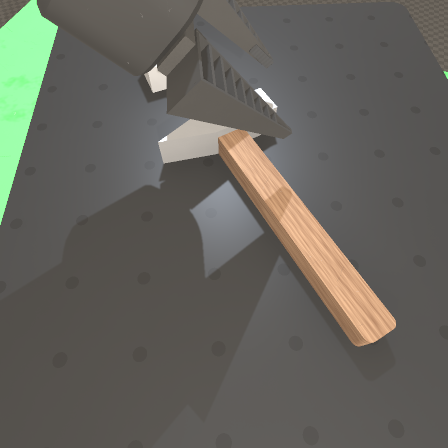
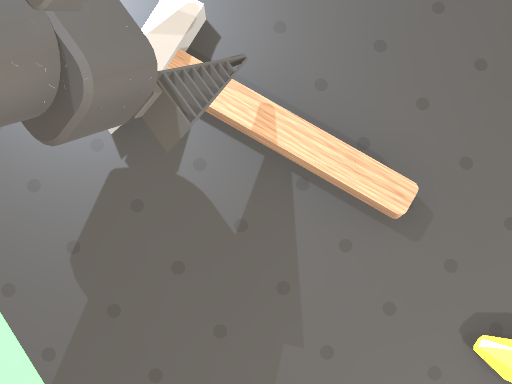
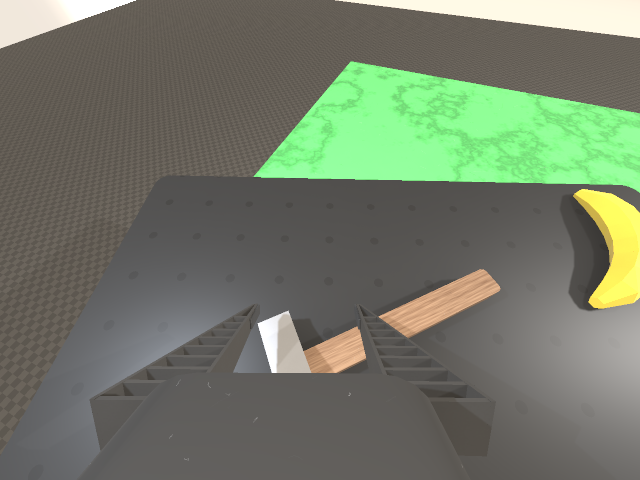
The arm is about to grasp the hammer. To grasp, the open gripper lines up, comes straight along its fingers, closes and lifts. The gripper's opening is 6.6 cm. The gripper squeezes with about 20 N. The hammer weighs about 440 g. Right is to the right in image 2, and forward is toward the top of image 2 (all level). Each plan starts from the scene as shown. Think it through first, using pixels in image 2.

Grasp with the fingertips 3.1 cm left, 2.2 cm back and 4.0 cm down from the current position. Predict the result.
Open fingertips: (134, 30) and (192, 109)
Their height above the table: 1.0 cm
Way in: clear.
The fingers overlap it by 2.6 cm from their tips.
Width at the pads: 4.2 cm
Once gripped, the pads press on it about 10° from head-on.
Weight: about 440 g
Center of mass: (170, 61)
The pads can hold that.
Answer: It's held firmly, and lifts cleanly.

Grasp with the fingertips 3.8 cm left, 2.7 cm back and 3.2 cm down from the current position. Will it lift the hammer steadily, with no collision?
Open fingertips: (121, 34) and (180, 115)
Their height above the table: 1.8 cm
Way in: clear.
The fingers overlap it by 1.3 cm from their tips.
Width at the pads: 2.9 cm
Once gripped, the pads press on it about 10° from head-on.
Weight: about 440 g
Center of mass: (170, 61)
The pads can hold that.
Answer: Yes.
